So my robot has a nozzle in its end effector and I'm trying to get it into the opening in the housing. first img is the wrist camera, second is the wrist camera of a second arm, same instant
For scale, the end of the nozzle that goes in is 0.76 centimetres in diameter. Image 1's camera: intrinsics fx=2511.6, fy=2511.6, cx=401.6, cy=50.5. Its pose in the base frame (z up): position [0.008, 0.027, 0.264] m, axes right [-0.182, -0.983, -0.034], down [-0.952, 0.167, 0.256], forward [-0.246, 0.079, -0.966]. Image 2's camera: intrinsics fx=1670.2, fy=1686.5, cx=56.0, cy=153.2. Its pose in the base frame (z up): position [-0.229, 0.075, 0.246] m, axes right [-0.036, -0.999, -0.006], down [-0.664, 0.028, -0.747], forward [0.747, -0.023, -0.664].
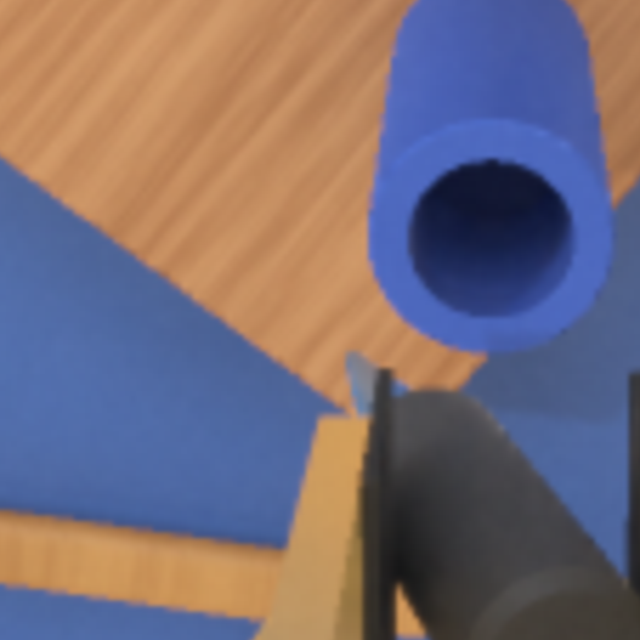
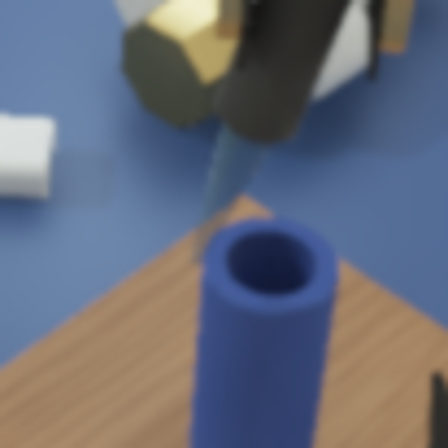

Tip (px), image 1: (353, 359)
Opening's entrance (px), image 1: (491, 239)
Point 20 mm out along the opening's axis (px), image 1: (491, 329)
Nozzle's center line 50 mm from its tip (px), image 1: (513, 593)
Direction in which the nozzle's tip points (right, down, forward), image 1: [-0.21, -0.16, 0.96]
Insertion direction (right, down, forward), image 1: [0.03, -0.26, 0.97]
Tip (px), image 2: (195, 261)
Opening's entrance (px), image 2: (271, 262)
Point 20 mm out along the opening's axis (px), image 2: (282, 160)
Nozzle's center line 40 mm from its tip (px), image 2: (289, 33)
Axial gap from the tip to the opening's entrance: 6.6 mm
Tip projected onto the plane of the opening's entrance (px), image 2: (193, 294)
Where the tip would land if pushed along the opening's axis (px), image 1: (358, 329)
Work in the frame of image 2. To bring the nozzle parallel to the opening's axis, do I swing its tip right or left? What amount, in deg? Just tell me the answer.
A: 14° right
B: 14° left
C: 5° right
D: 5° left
A
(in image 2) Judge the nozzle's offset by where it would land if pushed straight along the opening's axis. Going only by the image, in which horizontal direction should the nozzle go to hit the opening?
Rightward
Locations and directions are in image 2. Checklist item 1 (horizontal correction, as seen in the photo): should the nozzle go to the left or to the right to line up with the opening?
Right
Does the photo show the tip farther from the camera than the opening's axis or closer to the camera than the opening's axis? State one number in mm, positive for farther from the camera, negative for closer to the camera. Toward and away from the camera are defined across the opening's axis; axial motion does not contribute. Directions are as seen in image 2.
-7.9
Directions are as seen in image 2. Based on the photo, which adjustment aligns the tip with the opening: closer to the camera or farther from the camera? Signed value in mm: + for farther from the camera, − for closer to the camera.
7.9
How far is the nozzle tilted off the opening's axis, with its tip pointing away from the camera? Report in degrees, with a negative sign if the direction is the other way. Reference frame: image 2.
-5
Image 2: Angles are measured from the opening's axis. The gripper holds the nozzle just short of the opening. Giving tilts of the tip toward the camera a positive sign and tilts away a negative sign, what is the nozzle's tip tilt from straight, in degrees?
+5°
